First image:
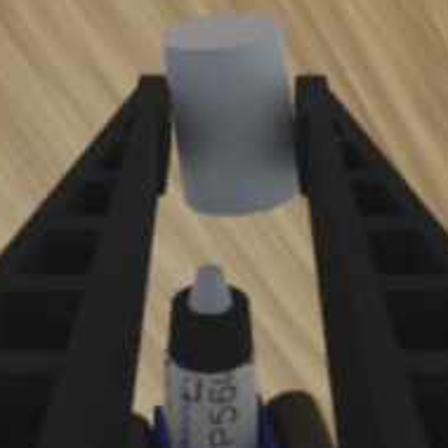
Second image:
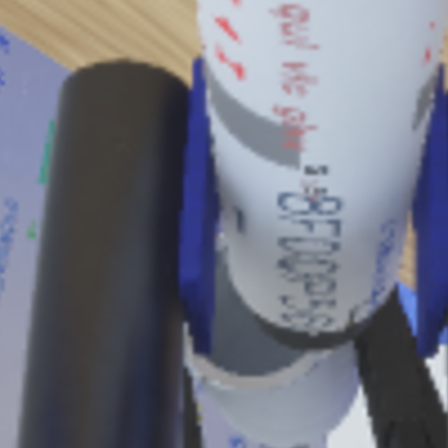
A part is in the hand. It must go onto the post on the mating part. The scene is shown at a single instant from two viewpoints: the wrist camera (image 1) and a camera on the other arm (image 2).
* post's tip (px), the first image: x=210, y=270
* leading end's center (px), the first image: x=241, y=190
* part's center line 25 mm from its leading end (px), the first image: x=223, y=48
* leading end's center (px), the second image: x=254, y=306
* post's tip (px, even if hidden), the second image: x=312, y=308
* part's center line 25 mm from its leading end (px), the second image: x=283, y=368
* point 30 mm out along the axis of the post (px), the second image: x=309, y=393
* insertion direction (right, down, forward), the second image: [0.08, -0.41, -0.91]
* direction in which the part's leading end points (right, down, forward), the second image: [-0.04, -0.37, -0.93]
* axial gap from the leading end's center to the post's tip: 11.6 mm
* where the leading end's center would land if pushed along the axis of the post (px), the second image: x=251, y=266
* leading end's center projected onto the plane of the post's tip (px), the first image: x=241, y=254
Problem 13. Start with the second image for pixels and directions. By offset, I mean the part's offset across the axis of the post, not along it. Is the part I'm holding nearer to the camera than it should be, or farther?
It's farther than it should be.
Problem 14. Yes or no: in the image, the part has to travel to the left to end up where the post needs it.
No
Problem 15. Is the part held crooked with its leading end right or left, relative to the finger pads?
left
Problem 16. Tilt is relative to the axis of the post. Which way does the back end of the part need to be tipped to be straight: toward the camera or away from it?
The back end needs to be tipped toward the camera.
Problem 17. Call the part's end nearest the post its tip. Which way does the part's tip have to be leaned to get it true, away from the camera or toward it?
Away
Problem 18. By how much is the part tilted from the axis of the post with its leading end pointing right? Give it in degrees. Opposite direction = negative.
-7
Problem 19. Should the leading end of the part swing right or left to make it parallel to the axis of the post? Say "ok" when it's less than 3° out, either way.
right
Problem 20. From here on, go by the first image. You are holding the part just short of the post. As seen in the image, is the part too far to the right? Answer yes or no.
Yes
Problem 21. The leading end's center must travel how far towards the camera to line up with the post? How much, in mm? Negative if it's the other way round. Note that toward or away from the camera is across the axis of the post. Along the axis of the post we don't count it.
5.5
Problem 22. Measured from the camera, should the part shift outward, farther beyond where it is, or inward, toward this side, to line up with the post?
Inward
